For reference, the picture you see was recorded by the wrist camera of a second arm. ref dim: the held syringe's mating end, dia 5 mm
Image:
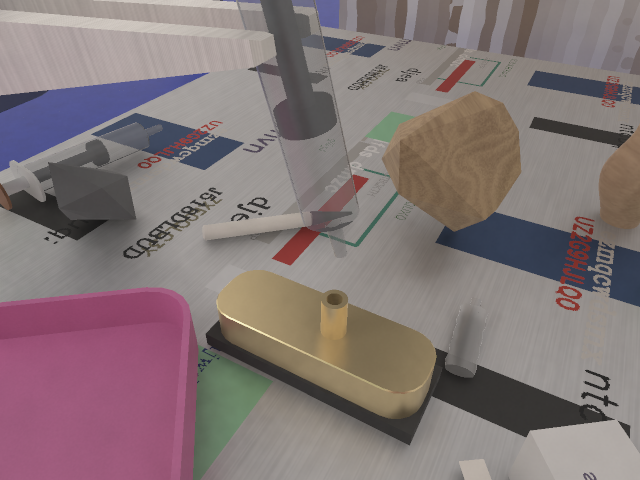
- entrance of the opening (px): (334, 299)
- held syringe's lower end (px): (340, 253)
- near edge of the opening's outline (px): (334, 305)
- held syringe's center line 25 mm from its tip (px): (323, 186)
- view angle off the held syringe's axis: 51°
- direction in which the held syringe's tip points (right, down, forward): [0.22, 0.78, 0.59]
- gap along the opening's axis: 18.7 mm
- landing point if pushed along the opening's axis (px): (339, 296)
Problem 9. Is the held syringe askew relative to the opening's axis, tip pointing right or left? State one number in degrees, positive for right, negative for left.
13
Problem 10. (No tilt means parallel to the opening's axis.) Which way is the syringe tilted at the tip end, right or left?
Right
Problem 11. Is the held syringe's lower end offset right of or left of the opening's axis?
right
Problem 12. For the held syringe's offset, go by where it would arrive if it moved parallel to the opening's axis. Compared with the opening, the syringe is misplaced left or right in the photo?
Right
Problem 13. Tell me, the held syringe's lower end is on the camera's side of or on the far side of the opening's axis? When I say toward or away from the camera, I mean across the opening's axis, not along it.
far side
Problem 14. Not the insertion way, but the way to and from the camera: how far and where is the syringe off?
1.2 mm too far from the camera
